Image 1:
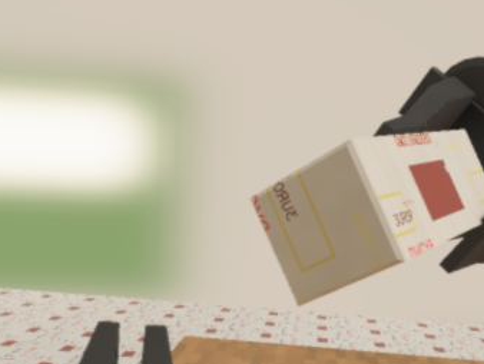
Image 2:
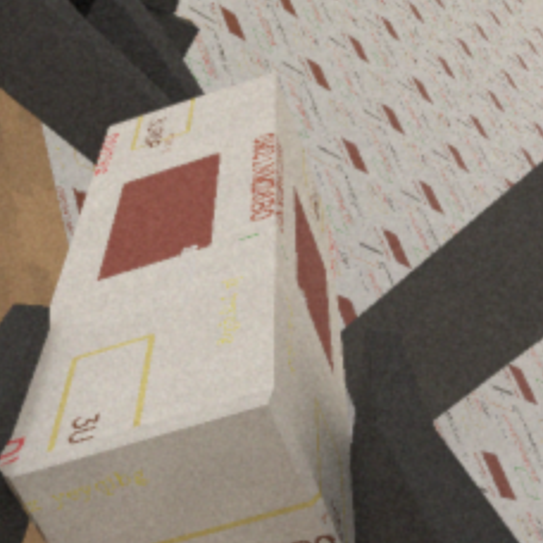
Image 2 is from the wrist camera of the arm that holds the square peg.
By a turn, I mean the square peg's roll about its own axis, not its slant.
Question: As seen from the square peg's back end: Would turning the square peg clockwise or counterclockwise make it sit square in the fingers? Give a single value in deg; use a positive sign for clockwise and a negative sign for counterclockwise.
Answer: 23.7
